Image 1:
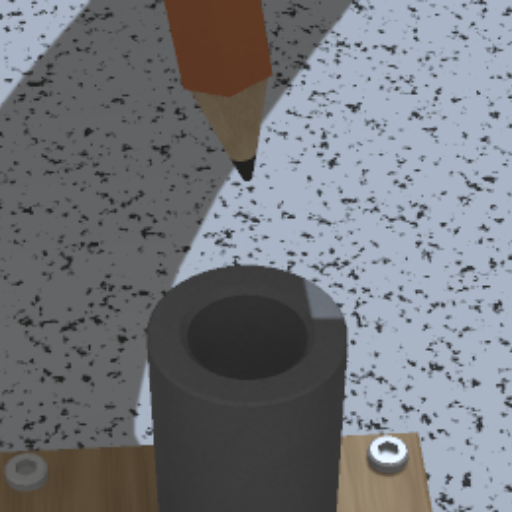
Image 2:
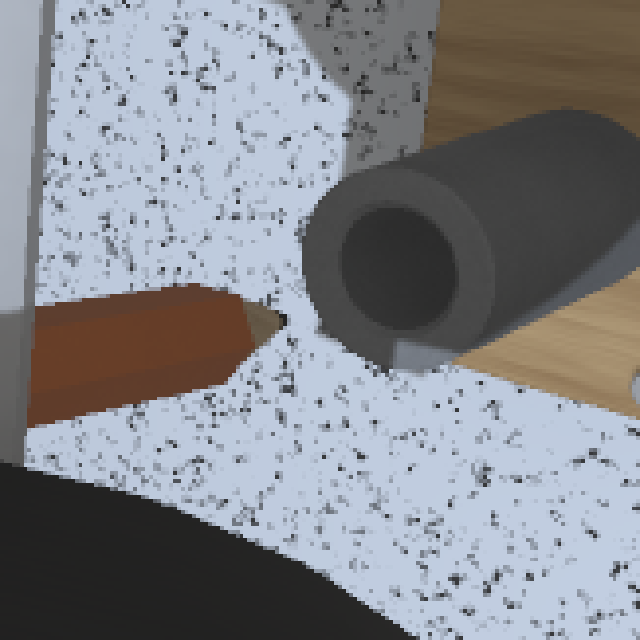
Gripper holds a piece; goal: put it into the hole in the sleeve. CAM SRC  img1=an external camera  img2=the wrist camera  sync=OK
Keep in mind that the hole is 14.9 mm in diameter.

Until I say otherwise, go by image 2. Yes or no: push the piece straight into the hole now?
No. Tilt the piece's tail end 6° down in the image and 7° away from the camera, pivoting on its leading end. Then push it straight in.
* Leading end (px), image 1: [247, 178]
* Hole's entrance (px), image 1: [247, 330]
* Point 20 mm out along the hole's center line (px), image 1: [247, 202]
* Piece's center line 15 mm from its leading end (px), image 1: [225, 62]
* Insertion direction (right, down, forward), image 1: [-0.04, 0.61, 0.79]
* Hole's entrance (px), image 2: [391, 270]
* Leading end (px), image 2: [284, 319]
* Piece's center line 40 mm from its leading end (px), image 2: [52, 362]
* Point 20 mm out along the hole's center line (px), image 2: [292, 310]
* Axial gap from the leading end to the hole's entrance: 22.6 mm
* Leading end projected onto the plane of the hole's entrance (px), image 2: [398, 273]
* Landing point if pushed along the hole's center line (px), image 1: [247, 325]

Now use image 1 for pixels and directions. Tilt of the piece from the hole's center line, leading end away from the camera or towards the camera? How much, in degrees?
Towards, 2°
